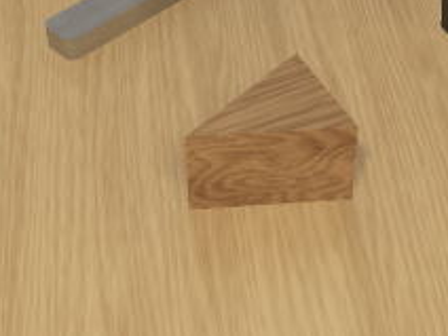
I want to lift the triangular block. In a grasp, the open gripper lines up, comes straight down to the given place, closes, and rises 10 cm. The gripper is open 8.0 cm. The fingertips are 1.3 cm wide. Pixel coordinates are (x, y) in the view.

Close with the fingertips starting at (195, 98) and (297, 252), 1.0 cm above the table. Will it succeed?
Yes
